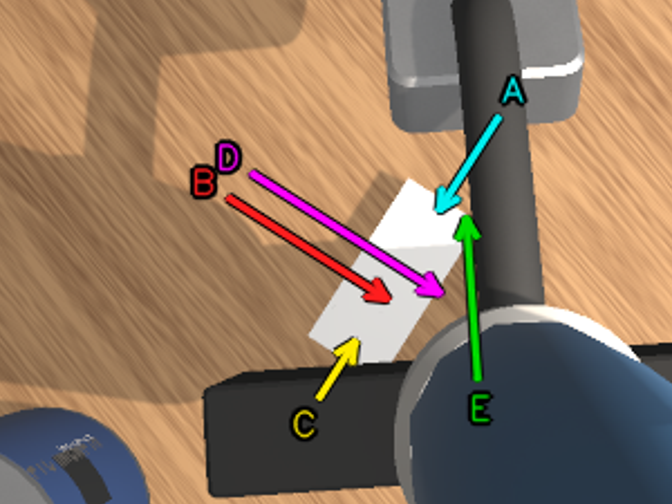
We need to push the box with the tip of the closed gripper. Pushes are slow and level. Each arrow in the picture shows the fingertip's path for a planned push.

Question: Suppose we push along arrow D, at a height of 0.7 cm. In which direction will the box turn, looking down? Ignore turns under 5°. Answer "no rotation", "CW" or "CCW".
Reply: CW
